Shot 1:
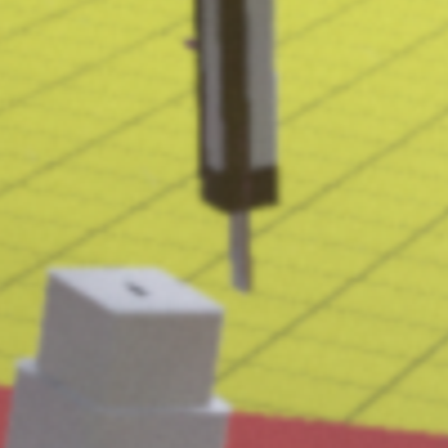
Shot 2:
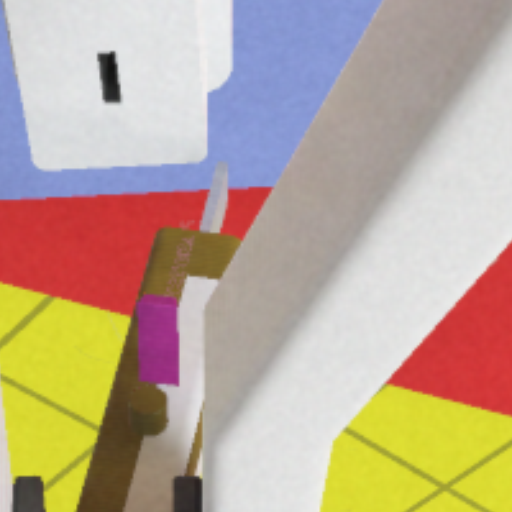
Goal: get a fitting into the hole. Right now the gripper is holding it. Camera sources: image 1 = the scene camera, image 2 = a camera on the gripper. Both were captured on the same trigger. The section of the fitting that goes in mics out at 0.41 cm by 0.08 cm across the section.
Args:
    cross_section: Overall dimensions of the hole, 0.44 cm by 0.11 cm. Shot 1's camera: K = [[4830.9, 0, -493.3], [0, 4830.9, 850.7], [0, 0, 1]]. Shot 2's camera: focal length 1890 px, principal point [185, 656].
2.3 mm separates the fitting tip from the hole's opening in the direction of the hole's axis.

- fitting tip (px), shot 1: [241, 289]
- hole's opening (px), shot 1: [135, 289]
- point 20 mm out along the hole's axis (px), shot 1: [162, 102]
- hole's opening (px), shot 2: [109, 78]
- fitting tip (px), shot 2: [222, 181]
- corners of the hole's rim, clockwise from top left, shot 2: [98, 53], [114, 53], [120, 102], [105, 102]
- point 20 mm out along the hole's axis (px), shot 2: [101, 272]
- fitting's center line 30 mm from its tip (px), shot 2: [143, 482]
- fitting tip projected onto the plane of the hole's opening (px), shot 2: [222, 161]
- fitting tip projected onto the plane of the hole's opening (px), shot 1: [238, 310]

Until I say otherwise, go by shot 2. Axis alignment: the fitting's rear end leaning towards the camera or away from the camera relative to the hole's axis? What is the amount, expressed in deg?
0°

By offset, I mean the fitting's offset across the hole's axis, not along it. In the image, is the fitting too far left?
No

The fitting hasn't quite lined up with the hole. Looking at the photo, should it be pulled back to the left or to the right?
It should be pulled back to the left.

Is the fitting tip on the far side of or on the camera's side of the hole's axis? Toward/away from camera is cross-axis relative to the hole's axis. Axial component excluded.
far side

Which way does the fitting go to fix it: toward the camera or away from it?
Toward the camera, 7.5 mm.

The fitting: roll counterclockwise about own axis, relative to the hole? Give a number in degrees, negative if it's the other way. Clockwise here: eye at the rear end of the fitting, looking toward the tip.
-4

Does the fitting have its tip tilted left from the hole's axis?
no
